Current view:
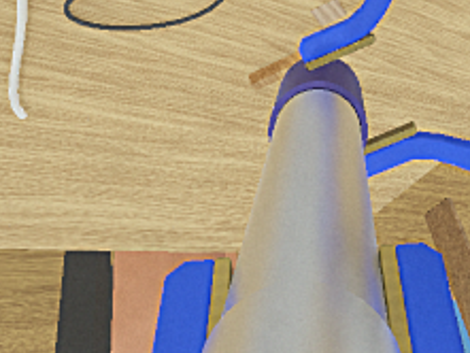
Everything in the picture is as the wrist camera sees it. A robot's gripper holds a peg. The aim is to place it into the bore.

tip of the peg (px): (317, 132)
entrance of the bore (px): (318, 131)
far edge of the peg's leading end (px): (315, 175)
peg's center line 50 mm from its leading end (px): (310, 243)
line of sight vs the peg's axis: 21 degrees
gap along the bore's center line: 14.5 mm
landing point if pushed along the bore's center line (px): (318, 113)
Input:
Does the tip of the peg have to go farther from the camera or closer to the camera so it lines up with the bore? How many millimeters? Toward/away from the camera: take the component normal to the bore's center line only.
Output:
farther, 5.0 mm
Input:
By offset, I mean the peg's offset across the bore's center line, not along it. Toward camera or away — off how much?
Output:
5.0 mm toward the camera.
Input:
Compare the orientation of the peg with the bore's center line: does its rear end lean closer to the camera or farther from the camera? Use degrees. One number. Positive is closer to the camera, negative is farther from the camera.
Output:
0
